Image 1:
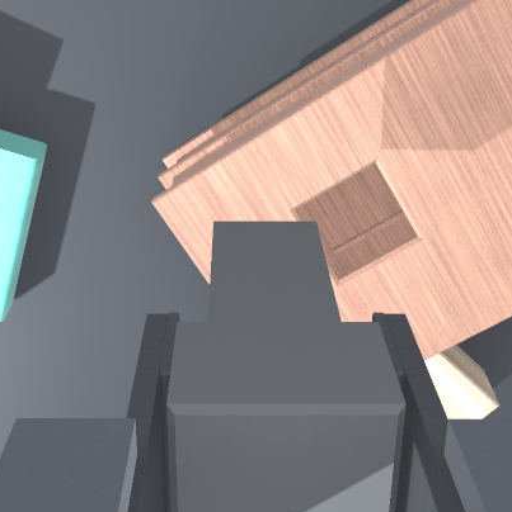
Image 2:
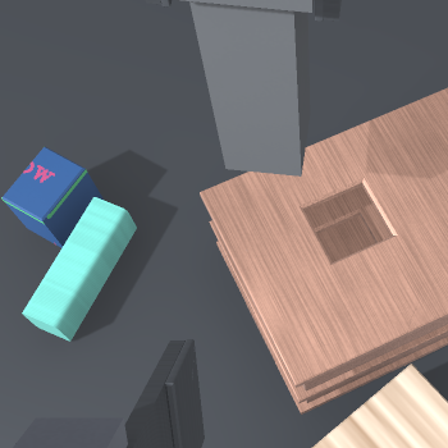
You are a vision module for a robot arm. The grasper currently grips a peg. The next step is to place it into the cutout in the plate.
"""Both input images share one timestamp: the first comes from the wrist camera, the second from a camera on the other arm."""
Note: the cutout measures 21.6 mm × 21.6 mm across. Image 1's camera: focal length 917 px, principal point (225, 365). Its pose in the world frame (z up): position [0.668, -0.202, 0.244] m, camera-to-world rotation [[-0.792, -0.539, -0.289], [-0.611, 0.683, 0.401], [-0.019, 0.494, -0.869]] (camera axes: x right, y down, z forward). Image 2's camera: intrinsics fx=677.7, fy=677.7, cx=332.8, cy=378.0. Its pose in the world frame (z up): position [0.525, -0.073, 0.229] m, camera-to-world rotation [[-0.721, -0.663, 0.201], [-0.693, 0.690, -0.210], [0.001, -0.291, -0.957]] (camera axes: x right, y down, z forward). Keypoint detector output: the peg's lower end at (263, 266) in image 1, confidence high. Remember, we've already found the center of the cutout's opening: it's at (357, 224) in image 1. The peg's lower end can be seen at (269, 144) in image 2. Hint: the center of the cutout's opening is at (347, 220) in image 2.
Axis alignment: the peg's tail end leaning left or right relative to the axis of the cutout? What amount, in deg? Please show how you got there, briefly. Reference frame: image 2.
Tip at (269, 144)
30 mm back along its center line: (259, 60)
If it were straight, that would be at (257, 64)
The difference has a component of 2.3 px right
At about 4.27 px/mm, that's 2.3 / 4.27 = 0.5 mm
Its tail end leans asin(0.5 / 30) = 1° that way, so its tip points left
Answer: right, 1°

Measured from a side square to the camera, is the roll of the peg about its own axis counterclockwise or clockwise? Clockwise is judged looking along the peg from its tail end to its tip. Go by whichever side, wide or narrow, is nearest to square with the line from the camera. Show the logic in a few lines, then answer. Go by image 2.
Across its tip, its midline runs from (236, 140) to (301, 147)
Square to the camera, that would run from (236, 147) to (301, 141)
So it's rolled about 13° clockwise
Answer: clockwise

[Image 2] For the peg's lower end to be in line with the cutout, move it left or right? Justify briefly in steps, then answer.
Tip at (269, 144), cutout at (347, 220)
Gap along the axis ≈ 32.0 mm
Pushed straight in, it lands at (278, 205)
Its miss has a component of 69.0 px left
Scale that way ≈ 3.12 px/mm
Offset = 69.0 / 3.12 = 22.1 mm
Answer: right

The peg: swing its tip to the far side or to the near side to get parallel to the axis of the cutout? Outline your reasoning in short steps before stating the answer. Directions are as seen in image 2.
If it were straight, the peg would be seen about 36° from end-on
It's seen about 38° from end-on
Its tail end leans 38 - 36 = 2° to the far side, so its tip points to the near side
Answer: far side

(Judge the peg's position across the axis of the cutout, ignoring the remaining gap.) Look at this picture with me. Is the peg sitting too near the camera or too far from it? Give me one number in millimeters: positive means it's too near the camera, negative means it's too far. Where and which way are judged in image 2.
-6.4 mm

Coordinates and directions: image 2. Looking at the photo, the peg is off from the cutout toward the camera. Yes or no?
No

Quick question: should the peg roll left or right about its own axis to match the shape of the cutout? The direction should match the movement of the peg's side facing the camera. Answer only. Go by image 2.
right
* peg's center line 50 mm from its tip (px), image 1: (273, 382)
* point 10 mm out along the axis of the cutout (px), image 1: (361, 240)
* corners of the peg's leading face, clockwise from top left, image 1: (219, 225), (309, 224), (306, 307), (220, 307)
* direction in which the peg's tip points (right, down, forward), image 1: [0.01, -0.46, 0.89]
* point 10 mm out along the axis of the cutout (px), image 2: (348, 203)
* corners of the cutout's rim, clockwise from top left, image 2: (302, 206), (362, 180), (393, 234), (332, 261)
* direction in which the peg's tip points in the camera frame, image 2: [-0.02, 0.32, 0.95]
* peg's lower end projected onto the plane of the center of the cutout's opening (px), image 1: (261, 213)
